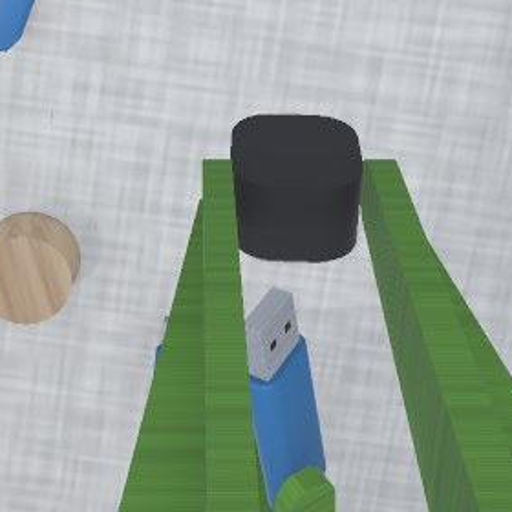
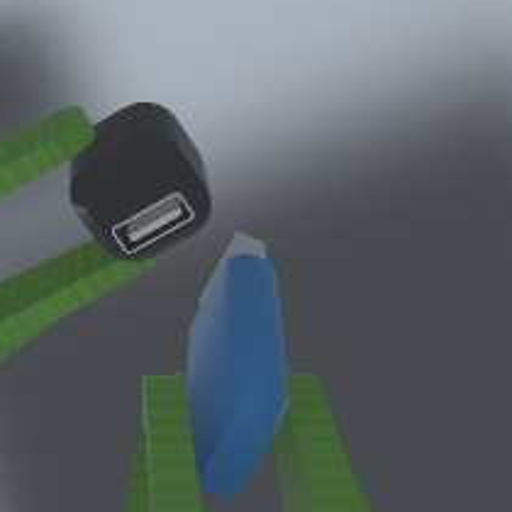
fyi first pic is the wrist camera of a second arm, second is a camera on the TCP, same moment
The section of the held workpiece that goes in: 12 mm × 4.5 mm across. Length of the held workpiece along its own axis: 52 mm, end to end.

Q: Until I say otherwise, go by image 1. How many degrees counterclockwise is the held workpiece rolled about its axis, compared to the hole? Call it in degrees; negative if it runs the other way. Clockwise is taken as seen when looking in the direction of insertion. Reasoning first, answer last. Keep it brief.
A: Across its leading end, its midline runs from (256, 305) to (276, 312)
Matched to the hole, that would run from (254, 310) to (278, 307)
So it's rolled about 32° counterclockwise
Answer: 32
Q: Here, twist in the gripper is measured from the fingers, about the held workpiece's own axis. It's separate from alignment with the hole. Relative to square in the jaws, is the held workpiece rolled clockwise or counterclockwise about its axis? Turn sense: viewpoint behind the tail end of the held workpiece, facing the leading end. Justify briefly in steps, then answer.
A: Across its leading end, its midline runs from (256, 305) to (276, 312)
Square in the fingers, that would run from (259, 302) to (272, 315)
So it's rolled about 25° clockwise
Answer: clockwise
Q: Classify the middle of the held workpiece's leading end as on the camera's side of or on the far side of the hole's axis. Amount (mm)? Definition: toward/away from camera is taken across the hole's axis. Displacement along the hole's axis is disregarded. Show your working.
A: Image 1: leading end at (266, 308), hole at (268, 229)
Image 2: leading end at (231, 271), hole at (152, 223)
Let g be the gap along the axis, d the offset away from image 1's camera, and s the offset to the right in image 1
s ≈ 0.1 mm
In image 1 it looks 14.5 mm out along the axis: 0.78 g - 0.62 d = 14.5
In image 2 it looks 10.4 mm across the axis (right is positive): 0.88 d - 0.48 s = 10.4
Solving: g = 28.0 mm, d = 11.9 mm
Answer: 11.9 mm to the far side
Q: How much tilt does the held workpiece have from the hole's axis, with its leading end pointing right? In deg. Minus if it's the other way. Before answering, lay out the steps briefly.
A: Leading end at (266, 308)
30 mm back along its center line: (287, 425)
If it were straight, that would be at (261, 424)
The difference has a component of 25.8 px right
At about 5.02 px/mm, that's 25.8 / 5.02 = 5.1 mm
Its tail end leans asin(5.1 / 30) = 10° that way, so its leading end points left
Answer: -10
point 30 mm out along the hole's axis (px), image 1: (263, 364)
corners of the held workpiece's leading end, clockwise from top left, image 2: (236, 229), (265, 243), (227, 312), (198, 299)
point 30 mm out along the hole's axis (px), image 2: (163, 321)
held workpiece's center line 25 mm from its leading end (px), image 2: (233, 346)
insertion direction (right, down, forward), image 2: [0.00, -0.41, 0.91]
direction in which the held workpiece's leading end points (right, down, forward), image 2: [0.10, -0.28, 0.95]
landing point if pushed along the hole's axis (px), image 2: (213, 184)
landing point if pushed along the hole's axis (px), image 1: (271, 186)
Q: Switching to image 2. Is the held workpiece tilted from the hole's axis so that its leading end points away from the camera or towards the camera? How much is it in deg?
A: 9° away
